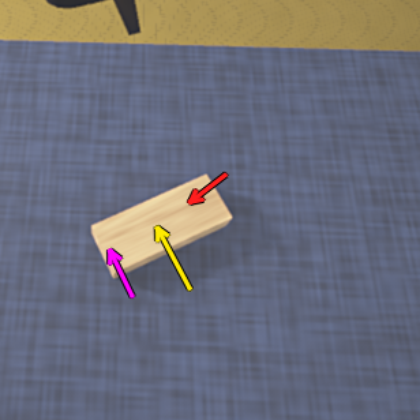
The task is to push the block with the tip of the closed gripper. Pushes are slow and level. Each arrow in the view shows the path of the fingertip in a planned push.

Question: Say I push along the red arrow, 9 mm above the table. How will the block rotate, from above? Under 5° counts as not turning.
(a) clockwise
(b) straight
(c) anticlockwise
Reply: b
